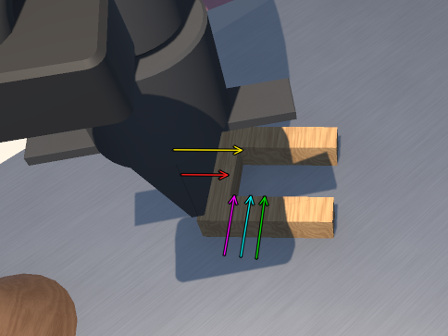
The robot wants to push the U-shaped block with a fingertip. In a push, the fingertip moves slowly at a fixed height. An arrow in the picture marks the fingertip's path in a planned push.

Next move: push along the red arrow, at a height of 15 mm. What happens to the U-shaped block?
It slides along with almost no turn.
